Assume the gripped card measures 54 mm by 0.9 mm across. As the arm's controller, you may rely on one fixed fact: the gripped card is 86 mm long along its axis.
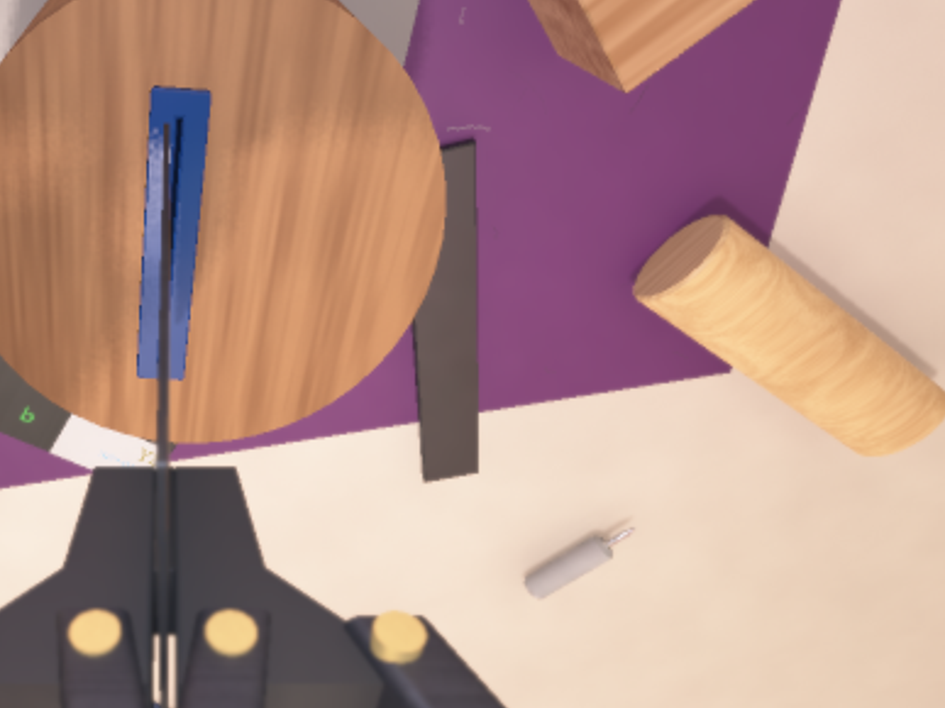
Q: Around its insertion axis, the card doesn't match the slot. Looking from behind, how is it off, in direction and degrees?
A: Counter-clockwise by 4.0°

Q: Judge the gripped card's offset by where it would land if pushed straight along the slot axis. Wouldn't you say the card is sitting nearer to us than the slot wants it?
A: Yes

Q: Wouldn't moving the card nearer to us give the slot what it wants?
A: No

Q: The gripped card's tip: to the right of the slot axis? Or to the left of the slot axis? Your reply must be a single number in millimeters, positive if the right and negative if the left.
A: -0.4

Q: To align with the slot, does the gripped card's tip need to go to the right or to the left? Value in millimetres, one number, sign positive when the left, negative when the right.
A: -0.4

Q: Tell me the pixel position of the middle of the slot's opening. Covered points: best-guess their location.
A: (169, 253)

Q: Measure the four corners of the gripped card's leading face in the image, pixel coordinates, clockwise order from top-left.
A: (163, 131), (169, 131), (169, 389), (165, 389)

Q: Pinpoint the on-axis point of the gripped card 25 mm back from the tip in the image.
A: (166, 346)

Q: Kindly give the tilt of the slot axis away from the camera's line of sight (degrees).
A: 24.6°

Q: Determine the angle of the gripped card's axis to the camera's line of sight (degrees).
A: 26.2°

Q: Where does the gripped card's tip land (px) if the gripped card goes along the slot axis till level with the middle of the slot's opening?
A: (167, 229)
